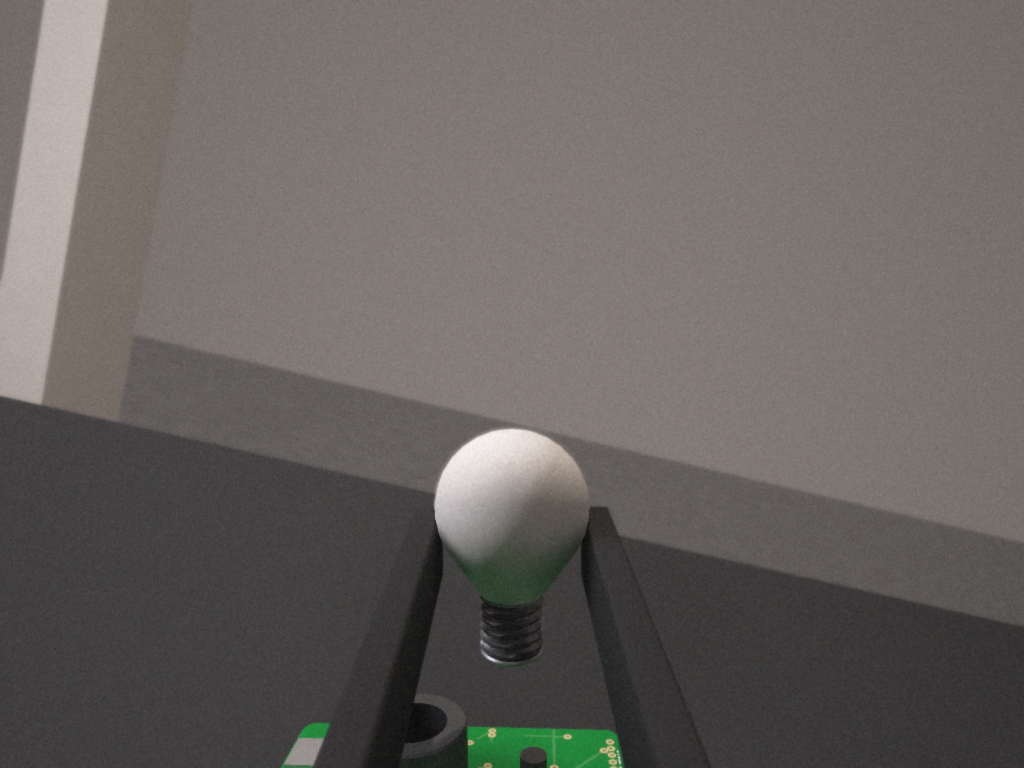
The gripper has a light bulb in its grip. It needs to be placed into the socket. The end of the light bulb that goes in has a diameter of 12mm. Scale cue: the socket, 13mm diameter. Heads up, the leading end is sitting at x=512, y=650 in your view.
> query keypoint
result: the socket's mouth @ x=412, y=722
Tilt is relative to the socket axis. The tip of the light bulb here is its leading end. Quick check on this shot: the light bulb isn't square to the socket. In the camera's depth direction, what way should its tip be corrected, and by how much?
Toward the camera, 3°

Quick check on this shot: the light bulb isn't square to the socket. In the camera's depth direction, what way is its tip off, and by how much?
Away from the camera, 3°
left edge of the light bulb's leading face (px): x=480, y=652
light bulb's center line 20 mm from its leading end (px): x=512, y=548
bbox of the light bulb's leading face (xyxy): [480, 635, 542, 668]
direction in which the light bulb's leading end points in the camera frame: [0.00, 0.99, 0.16]
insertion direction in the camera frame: [0.00, 0.99, 0.11]
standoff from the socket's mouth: 13.8 mm
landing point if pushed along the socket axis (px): x=512, y=721
